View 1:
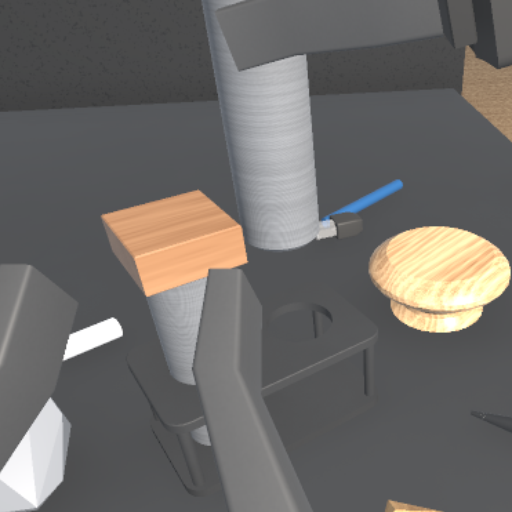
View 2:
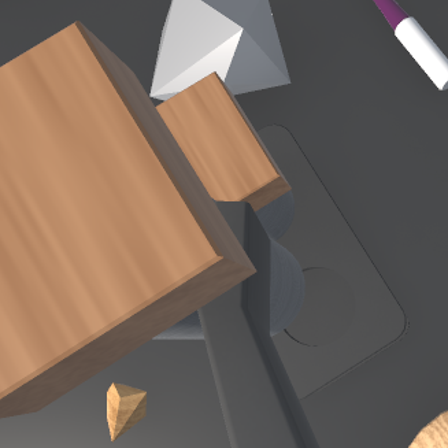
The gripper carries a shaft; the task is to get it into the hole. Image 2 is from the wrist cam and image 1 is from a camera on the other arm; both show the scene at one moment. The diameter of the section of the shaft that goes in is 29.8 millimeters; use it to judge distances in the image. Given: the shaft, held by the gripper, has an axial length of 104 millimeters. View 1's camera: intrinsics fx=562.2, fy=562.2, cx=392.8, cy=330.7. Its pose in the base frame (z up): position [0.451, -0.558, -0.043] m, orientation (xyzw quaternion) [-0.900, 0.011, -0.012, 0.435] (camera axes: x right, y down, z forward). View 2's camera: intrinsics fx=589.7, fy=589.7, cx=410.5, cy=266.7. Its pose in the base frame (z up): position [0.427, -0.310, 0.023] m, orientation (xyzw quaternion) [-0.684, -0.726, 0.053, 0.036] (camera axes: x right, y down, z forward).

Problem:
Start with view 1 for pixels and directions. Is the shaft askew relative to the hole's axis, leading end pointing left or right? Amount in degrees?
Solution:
0 degrees
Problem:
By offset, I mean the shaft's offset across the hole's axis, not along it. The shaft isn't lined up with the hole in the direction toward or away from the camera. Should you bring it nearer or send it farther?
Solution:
Farther
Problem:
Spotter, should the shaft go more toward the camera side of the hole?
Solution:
No
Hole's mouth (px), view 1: x=299, y=321
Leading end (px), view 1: x=281, y=235
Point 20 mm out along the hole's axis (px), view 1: x=295, y=284
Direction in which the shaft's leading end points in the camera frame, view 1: [-0.01, 0.79, 0.62]
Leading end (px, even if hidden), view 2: x=256, y=289
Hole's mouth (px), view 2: x=316, y=306
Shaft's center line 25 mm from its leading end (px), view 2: x=229, y=280
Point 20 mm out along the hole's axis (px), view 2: x=305, y=302
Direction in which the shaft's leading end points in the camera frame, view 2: [0.02, 0.13, 0.99]
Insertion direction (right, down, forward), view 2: [0.02, 0.13, 0.99]
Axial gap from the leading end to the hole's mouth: 49 mm
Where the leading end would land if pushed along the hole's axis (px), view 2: x=292, y=300
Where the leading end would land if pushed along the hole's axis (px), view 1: x=294, y=333
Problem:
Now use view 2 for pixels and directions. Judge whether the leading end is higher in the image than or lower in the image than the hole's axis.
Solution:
Higher
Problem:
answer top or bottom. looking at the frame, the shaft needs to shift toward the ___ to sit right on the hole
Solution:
bottom
